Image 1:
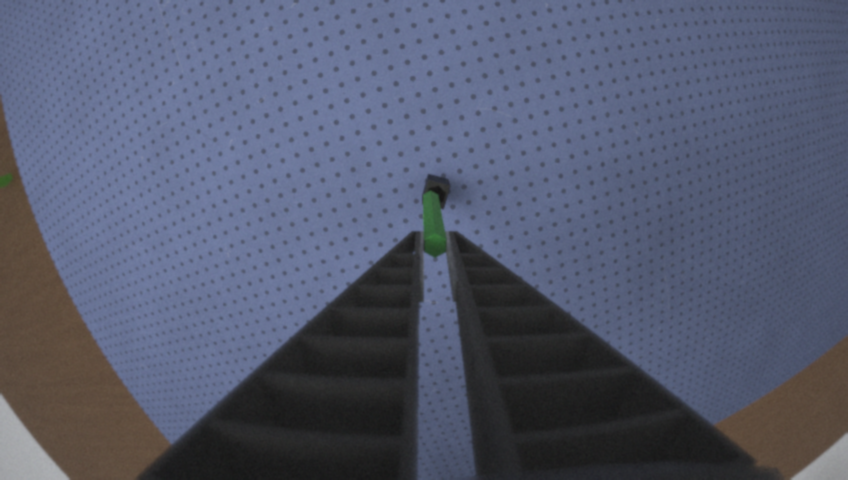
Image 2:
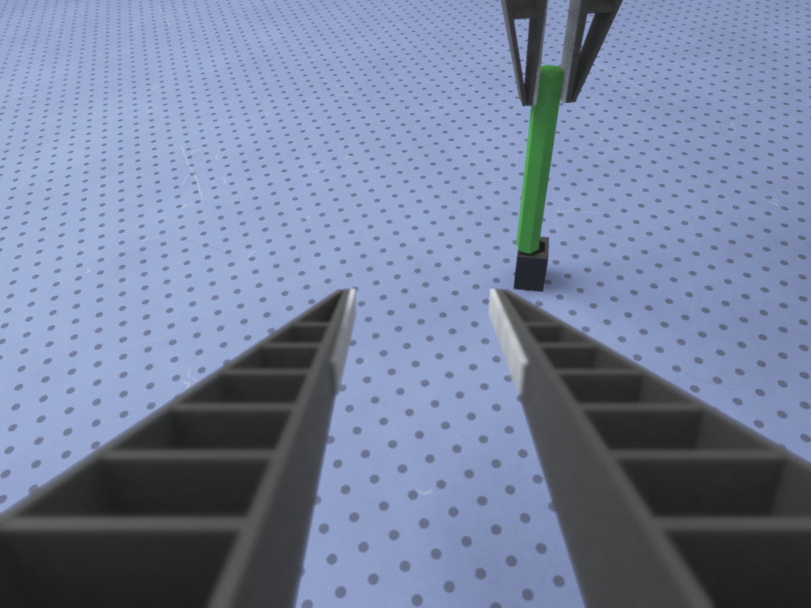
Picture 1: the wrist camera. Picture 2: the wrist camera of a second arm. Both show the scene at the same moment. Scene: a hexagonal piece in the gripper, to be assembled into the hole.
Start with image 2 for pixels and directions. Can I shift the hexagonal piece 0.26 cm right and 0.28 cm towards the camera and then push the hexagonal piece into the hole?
Not yet. That move goes the wrong way. Twist the hexagonal piece 14 deg clockwise, as seen from its tail end. Move the hexagonal piece 0.26 cm right and 0.28 cm away from the camera. Then slide it straight in.
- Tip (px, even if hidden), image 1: (430, 199)
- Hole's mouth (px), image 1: (436, 195)
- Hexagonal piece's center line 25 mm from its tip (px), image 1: (431, 210)
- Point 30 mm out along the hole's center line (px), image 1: (438, 209)
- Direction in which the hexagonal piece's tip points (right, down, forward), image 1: [0.00, -0.34, 0.94]
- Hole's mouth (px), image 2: (533, 246)
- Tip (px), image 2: (527, 247)
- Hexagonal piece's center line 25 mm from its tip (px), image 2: (533, 198)
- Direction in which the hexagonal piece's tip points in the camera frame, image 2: [0.05, 0.71, 0.70]
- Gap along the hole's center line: 0.14 cm
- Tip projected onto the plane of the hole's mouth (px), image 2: (526, 249)
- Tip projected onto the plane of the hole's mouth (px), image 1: (430, 198)

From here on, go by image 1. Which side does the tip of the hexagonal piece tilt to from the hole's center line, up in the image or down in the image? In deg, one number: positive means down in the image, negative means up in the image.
1

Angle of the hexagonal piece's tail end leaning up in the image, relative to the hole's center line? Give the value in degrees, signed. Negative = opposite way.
1

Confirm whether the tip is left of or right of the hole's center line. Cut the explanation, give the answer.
Left

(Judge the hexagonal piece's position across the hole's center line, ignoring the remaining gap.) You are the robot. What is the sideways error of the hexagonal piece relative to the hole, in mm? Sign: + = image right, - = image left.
-3.3 mm
